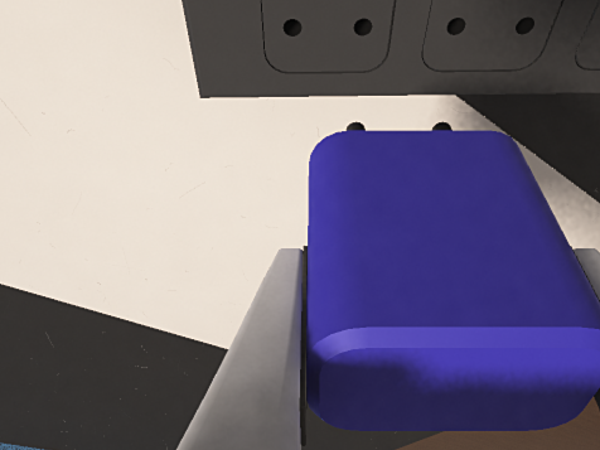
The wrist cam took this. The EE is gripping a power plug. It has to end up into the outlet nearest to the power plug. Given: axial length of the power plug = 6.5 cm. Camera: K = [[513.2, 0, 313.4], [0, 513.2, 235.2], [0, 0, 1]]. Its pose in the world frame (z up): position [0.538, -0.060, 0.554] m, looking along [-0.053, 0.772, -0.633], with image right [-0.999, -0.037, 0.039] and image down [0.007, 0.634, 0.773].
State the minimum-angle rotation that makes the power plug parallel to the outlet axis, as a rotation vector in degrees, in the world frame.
[-7, -2, 0]

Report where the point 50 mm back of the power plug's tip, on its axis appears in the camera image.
[437, 305]

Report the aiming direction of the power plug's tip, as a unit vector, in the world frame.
[-0.04, 0.13, -0.99]

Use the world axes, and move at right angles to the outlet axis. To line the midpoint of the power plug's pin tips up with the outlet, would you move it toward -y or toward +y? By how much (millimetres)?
-y, 1.5 mm

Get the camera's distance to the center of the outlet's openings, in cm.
14.9 cm

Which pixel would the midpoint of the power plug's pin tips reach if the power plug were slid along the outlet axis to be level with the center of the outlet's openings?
[376, 33]

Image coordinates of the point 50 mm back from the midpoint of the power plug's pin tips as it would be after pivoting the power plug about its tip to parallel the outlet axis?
[442, 328]

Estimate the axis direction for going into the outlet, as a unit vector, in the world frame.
[0.00, 0.00, -1.00]

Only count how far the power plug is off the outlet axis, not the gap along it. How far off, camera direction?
4.7 mm too far from the camera.

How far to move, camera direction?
4.7 mm toward the camera.

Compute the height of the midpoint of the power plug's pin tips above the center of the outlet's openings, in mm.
40.7 mm

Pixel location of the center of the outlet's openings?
[327, 27]

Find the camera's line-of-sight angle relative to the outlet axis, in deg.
28.9 degrees

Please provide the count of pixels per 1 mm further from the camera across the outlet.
3.5

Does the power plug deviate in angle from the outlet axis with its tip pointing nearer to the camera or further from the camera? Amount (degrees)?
further, 7.7 degrees

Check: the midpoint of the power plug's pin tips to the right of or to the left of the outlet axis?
right

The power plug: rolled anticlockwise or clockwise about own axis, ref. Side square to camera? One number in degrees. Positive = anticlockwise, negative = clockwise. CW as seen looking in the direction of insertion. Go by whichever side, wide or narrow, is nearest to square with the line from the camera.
-17.1
